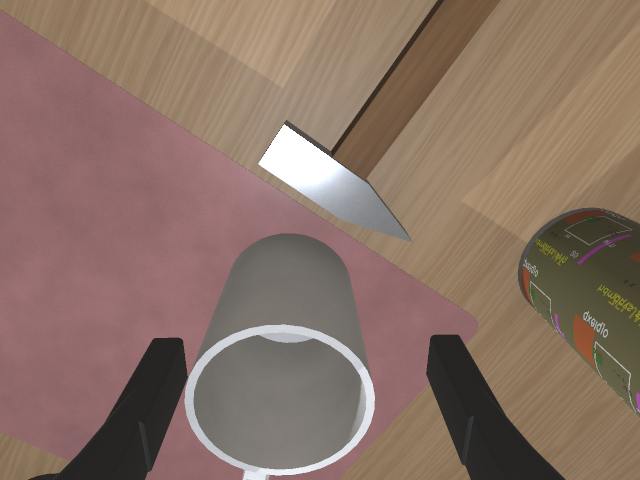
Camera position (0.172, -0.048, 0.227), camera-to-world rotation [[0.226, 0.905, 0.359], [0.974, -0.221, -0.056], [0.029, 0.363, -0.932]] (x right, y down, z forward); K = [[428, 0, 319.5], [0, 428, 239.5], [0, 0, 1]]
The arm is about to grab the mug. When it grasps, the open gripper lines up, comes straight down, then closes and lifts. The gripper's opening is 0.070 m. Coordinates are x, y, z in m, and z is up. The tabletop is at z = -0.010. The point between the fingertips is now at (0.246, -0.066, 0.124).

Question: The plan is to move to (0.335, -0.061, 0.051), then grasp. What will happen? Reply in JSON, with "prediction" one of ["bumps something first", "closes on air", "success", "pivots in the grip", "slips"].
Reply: {"prediction": "bumps something first"}
